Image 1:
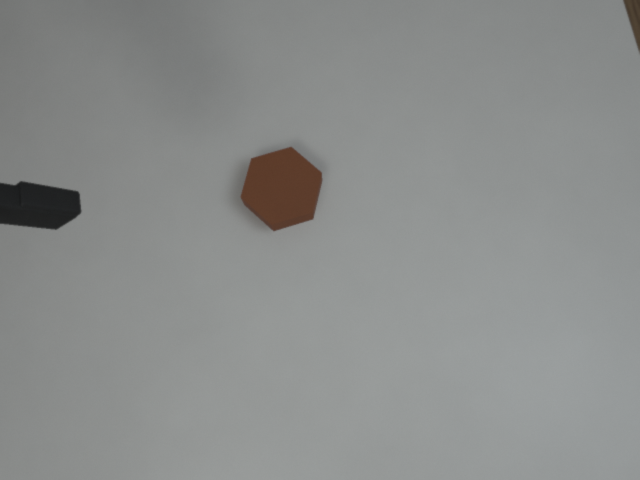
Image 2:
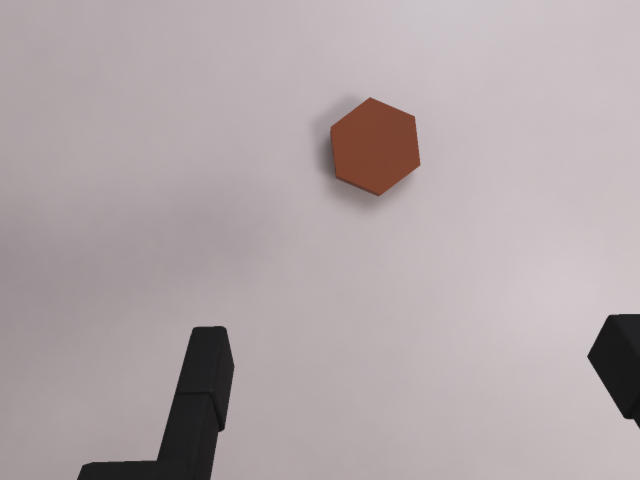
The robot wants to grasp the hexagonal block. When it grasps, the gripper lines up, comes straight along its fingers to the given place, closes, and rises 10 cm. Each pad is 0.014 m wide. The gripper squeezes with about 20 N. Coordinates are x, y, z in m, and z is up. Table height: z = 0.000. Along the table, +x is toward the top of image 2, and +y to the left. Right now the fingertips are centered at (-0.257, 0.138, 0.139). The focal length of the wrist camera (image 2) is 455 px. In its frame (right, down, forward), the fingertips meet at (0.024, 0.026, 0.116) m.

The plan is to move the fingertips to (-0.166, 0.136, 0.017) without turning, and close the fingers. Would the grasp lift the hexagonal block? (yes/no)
no

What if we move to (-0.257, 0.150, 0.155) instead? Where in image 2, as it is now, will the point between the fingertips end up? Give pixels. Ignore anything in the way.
(375, 360)

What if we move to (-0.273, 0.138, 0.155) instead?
(427, 433)

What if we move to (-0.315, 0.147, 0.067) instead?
(355, 435)

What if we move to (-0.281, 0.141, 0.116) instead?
(386, 400)

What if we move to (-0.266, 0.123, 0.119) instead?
(449, 357)

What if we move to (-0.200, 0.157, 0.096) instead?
(333, 146)

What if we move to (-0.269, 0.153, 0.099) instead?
(345, 347)

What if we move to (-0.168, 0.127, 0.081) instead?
(411, 67)
